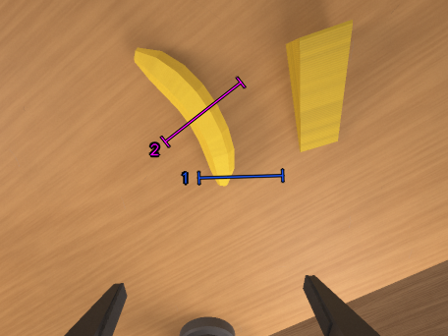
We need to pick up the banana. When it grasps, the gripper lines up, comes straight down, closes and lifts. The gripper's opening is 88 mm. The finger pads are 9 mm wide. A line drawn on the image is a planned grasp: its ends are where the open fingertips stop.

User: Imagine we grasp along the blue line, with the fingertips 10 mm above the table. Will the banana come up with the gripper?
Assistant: No
